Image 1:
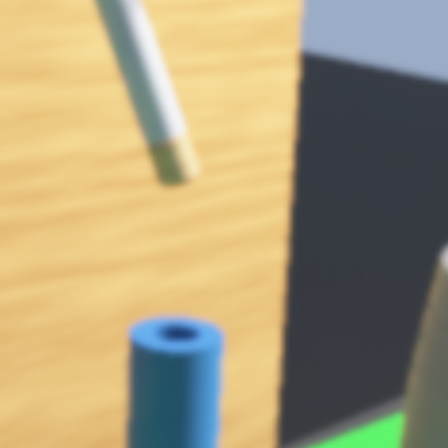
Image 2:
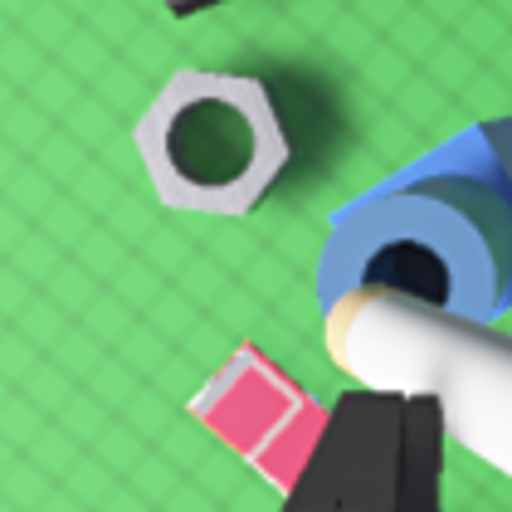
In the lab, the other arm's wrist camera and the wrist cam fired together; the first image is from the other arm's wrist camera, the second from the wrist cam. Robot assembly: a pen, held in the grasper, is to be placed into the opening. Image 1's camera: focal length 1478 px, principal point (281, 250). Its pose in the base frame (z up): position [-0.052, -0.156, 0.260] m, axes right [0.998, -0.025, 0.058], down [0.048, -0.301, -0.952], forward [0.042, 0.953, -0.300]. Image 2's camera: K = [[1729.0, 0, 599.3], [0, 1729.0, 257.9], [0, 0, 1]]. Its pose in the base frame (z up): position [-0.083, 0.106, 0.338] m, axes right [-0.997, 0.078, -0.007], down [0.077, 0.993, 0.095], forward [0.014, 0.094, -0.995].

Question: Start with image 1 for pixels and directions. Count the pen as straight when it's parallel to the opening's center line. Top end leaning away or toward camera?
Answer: away
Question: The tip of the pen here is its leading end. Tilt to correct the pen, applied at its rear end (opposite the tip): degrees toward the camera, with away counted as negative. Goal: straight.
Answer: 1.7°
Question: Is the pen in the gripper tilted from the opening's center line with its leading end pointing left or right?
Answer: right
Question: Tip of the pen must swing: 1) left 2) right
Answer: 1
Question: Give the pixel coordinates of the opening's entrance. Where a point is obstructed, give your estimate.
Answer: (176, 333)
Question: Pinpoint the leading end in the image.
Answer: (180, 182)
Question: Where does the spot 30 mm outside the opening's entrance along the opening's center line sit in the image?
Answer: (182, 190)
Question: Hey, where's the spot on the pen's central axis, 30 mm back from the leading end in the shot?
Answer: (129, 37)
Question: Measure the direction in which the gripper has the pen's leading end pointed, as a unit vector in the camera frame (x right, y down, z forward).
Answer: [0.31, 0.91, 0.28]
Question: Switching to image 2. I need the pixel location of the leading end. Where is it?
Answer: (369, 329)
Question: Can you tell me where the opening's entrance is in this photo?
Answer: (406, 284)
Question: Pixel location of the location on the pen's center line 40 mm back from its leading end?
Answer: (505, 398)
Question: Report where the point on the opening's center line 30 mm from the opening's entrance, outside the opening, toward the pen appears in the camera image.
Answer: (367, 320)
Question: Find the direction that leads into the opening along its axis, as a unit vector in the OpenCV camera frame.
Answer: [0.01, -0.10, 1.00]
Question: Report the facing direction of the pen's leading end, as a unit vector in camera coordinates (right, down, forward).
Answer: [-0.35, -0.08, 0.93]
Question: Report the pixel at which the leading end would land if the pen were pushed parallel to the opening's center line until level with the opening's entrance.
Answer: (410, 290)
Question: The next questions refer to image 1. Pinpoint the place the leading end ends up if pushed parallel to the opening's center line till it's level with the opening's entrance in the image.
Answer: (174, 332)
